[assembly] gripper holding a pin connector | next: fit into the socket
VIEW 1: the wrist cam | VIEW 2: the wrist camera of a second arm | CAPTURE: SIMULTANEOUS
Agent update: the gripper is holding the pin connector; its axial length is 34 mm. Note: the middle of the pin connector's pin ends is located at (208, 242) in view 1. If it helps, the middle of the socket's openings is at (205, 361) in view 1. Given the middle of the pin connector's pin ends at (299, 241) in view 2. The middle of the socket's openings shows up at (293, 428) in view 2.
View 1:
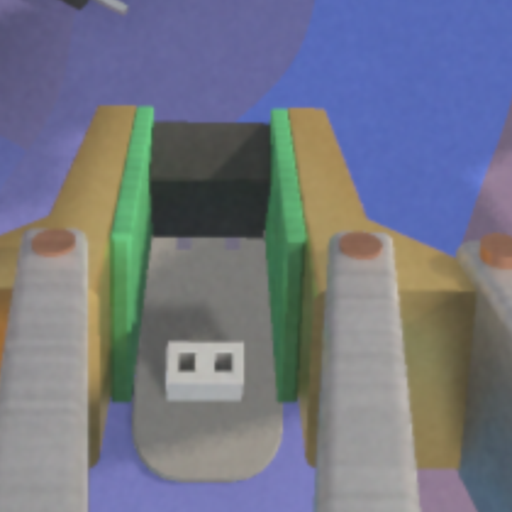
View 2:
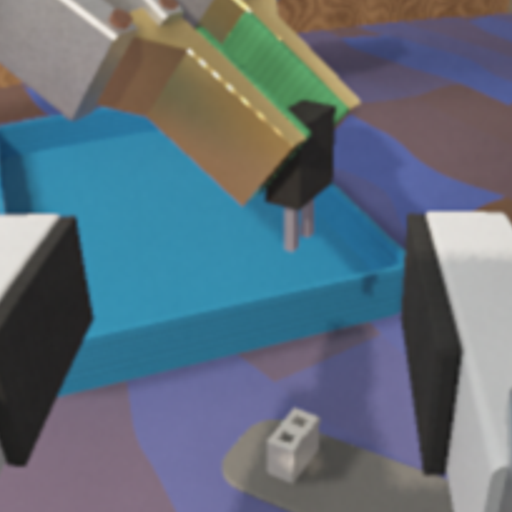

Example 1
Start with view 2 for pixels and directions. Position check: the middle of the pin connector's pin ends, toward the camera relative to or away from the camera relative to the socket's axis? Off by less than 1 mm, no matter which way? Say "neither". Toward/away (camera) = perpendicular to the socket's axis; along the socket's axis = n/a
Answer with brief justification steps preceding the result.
View 2: leading end at (299, 241), socket at (293, 428)
View 1: leading end at (208, 242), socket at (205, 361)
Let g be the gap along the axis, d the offset away from view 2's camera, and s the offset to the right in view 2
s ≈ 0.5 mm
In view 2 it looks 45.9 mm out along the axis: 0.72 g + 0.7 d = 45.9
In view 1 it looks 0.0 mm across the axis (right is positive): -0.88 d - 0.47 s = 0.0
Solving: g = 64.0 mm, d = -0.3 mm
So: neither
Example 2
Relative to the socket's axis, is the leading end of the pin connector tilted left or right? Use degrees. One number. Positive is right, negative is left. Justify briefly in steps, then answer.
Leading end at (299, 241)
30 mm back along its center line: (301, 127)
If it were straight, that would be at (301, 128)
The difference has a component of 1.0 px left
At about 4.41 px/mm, that's 1.0 / 4.41 = 0.2 mm
Its top leans asin(0.2 / 30) = 0° that way
So: 0
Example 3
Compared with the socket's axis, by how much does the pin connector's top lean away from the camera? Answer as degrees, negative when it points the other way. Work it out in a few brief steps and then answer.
If it were straight, the pin connector would be seen about 60° from end-on
It's seen about 60° from end-on
Its top leans 60 - 60 = 0°
So: 0
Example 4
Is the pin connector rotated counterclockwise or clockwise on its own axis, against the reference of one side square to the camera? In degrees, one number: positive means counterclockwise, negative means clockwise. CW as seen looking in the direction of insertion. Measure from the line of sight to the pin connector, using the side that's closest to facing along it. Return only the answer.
-28
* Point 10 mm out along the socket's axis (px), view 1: (205, 347)
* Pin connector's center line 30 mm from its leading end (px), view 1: (210, 162)
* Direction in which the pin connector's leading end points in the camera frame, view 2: [-0.03, 0.81, 0.59]
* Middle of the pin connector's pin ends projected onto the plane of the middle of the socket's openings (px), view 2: (295, 429)
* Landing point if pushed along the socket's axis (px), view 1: (205, 358)
